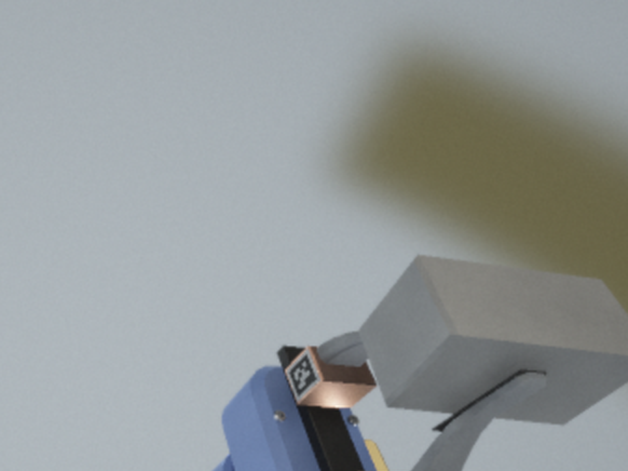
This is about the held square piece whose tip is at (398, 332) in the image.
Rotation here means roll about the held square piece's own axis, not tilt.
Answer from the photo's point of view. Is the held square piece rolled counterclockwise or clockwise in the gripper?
counterclockwise
